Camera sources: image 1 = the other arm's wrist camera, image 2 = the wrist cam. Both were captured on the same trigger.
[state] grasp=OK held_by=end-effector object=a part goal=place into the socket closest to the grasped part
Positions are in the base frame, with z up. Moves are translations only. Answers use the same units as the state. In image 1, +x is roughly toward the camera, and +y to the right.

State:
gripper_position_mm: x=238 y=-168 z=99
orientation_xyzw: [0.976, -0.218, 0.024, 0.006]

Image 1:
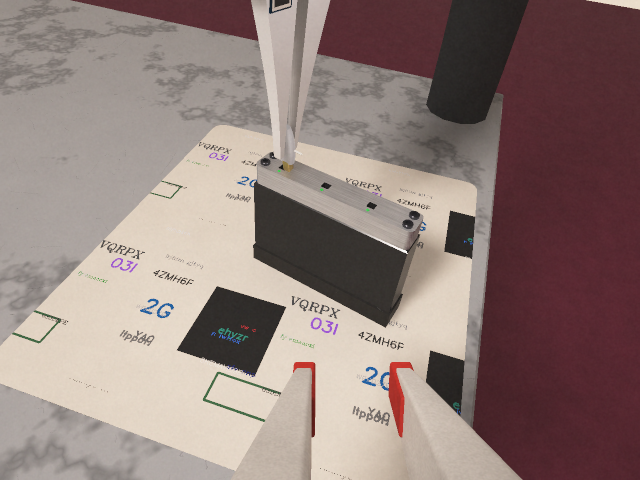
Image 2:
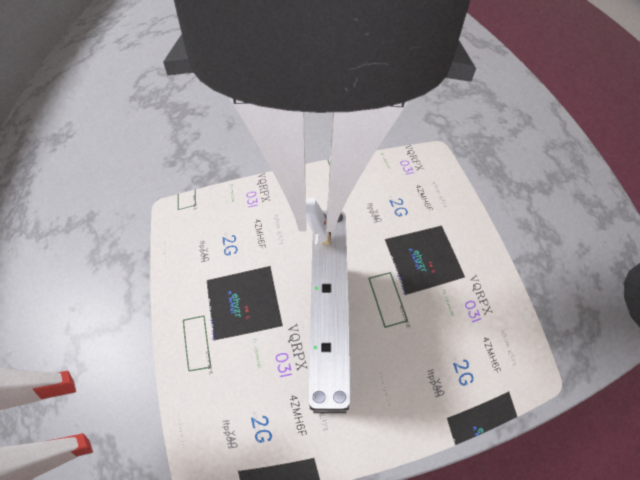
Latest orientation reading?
[0.976, -0.218, 0.024, 0.006]
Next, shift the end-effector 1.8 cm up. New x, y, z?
x=238 y=-168 z=117
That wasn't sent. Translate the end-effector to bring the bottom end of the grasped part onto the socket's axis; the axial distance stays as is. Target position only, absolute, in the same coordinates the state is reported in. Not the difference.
x=236 y=-171 z=99
